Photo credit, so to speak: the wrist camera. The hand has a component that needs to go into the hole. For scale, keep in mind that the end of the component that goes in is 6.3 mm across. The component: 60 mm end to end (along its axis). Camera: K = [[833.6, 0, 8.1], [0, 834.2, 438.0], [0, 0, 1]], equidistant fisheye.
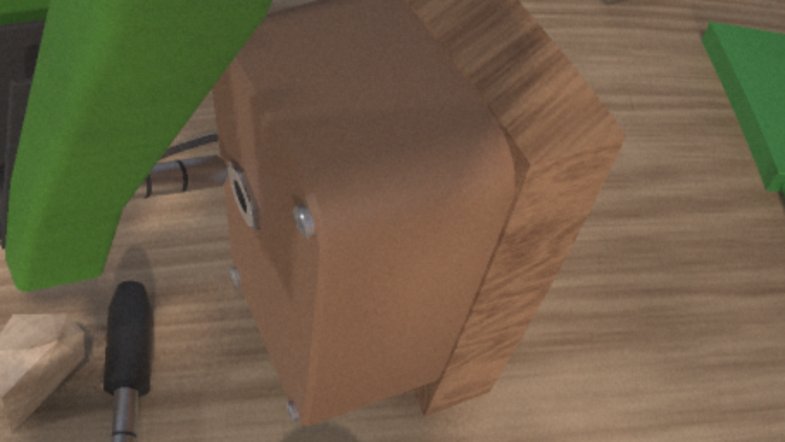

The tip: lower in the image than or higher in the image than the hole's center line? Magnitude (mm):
Higher, 5.9 mm
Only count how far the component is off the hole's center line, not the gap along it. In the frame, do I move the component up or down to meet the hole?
down
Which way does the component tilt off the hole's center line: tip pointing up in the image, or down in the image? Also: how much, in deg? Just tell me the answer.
Down, 9 degrees
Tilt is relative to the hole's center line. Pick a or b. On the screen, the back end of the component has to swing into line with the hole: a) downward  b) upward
a
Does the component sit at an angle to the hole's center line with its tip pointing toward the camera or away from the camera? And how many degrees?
Away, 18 degrees
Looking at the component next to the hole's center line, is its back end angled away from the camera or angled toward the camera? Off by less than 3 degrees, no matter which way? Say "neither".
Toward
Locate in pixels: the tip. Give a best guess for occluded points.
(222, 170)
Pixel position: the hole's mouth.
(240, 196)
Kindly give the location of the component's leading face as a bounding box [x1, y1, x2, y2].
[216, 159, 227, 181]
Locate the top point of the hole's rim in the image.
(234, 179)
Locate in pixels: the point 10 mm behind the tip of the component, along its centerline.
(176, 176)
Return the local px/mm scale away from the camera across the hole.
0.9
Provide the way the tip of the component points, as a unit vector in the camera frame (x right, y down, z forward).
[0.96, -0.23, 0.16]
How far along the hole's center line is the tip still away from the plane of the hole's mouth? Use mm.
1.5 mm
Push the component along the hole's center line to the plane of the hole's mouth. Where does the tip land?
(229, 167)
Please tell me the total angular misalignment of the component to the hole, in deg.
20 degrees
